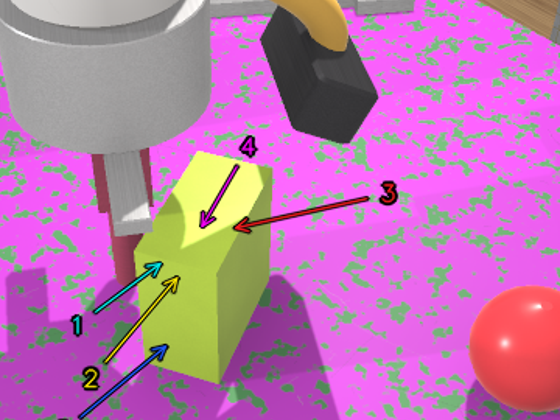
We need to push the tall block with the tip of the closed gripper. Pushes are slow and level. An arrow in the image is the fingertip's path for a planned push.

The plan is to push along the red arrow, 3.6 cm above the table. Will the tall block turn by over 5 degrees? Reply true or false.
true
